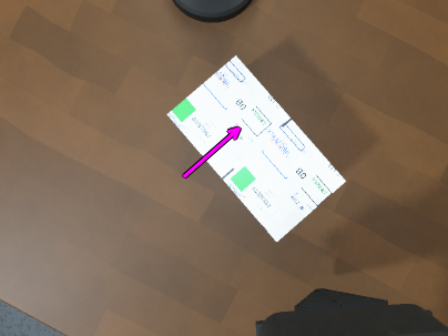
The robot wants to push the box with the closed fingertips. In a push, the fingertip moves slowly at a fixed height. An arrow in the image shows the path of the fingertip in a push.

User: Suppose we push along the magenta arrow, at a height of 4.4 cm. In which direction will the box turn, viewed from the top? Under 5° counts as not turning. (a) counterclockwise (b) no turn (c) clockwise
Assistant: c
